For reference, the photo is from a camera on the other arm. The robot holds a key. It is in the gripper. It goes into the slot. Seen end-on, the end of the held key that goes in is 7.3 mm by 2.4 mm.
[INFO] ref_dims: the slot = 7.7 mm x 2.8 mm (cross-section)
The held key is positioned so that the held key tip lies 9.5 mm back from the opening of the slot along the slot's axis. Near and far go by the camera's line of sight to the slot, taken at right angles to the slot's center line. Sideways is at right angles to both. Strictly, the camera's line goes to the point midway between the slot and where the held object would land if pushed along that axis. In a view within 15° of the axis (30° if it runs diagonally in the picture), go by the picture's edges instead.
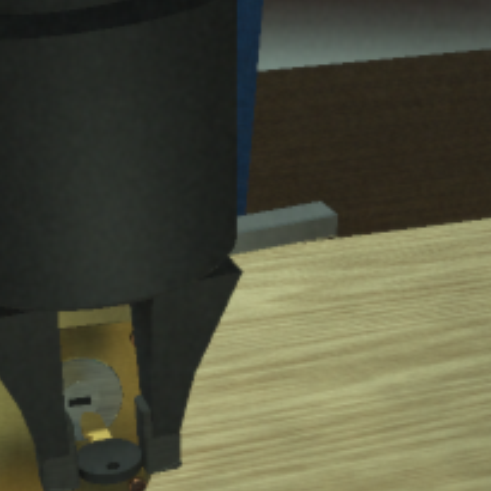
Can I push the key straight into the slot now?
Not yet. Roll the key 4.5 degrees clockwise, as seen from its back end. Then guide it straight in.
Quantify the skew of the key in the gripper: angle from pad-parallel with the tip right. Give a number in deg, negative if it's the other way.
-0.5
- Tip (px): (86, 415)
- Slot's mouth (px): (79, 401)
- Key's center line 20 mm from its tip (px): (102, 447)
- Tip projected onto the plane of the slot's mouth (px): (79, 401)
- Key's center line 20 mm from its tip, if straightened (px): (102, 447)
